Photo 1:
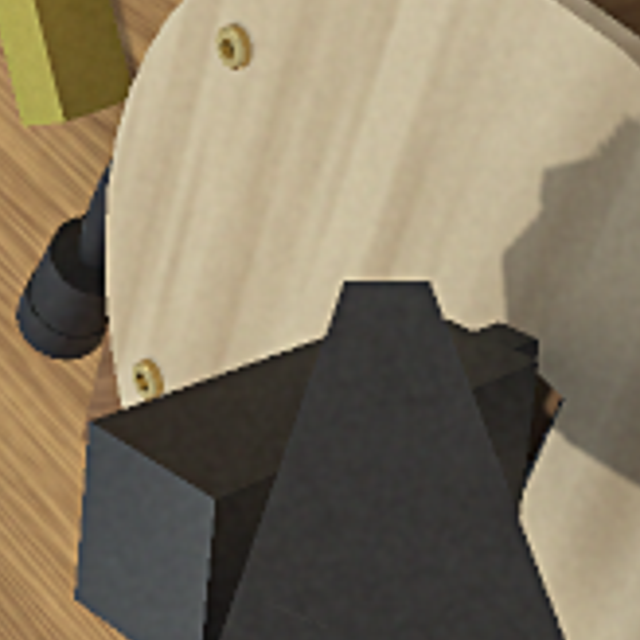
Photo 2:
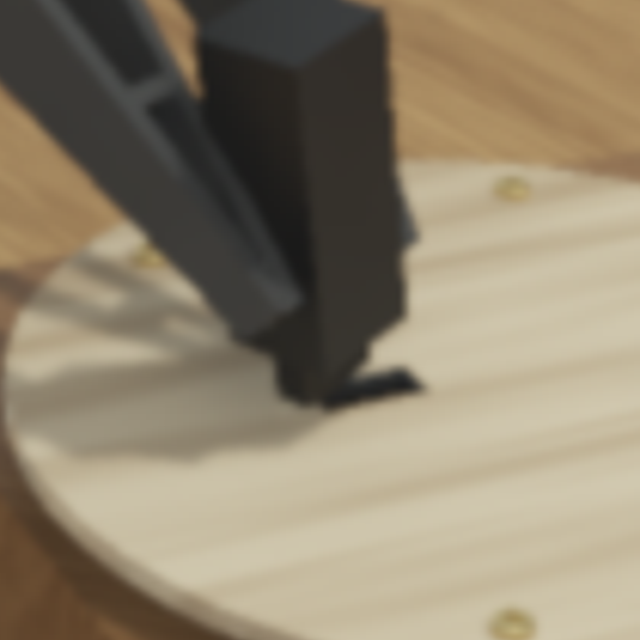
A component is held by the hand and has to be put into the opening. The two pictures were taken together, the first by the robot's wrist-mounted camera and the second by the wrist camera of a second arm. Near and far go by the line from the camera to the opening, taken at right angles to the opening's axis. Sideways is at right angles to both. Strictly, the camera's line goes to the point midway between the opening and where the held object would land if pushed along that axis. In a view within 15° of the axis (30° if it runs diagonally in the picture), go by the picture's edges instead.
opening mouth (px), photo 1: [518, 423]
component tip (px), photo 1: [514, 387]
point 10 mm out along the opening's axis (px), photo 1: [436, 472]
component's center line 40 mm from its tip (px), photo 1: [143, 550]
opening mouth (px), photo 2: [366, 388]
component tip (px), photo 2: [324, 381]
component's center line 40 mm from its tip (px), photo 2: [289, 23]
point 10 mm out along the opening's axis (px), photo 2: [374, 303]
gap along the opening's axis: 2.3 mm
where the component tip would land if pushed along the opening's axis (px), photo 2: [323, 400]
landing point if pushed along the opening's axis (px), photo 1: [532, 376]
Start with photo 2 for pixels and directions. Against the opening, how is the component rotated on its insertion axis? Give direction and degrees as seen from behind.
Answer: Anticlockwise 22°
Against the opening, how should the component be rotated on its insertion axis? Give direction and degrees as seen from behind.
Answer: Clockwise 22°
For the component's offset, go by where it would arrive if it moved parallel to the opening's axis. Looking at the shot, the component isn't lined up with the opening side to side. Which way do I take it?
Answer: Right
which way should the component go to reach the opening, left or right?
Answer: right
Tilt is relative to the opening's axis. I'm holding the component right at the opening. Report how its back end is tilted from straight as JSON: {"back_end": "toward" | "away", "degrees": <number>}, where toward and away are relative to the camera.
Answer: {"back_end": "toward", "degrees": 5}
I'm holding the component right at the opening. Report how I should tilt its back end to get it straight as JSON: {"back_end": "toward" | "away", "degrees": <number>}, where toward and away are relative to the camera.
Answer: {"back_end": "away", "degrees": 5}
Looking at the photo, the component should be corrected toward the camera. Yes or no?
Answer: No
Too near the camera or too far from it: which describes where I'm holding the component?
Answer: Too near the camera.
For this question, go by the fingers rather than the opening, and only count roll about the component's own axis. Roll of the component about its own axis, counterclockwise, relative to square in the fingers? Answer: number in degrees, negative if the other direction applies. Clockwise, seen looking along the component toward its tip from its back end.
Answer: 0
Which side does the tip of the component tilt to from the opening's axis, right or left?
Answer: right
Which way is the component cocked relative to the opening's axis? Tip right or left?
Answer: right
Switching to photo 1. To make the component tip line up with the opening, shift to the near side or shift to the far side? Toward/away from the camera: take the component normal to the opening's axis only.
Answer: far side
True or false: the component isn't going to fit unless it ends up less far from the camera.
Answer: False
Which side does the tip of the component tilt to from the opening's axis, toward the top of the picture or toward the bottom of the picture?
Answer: down
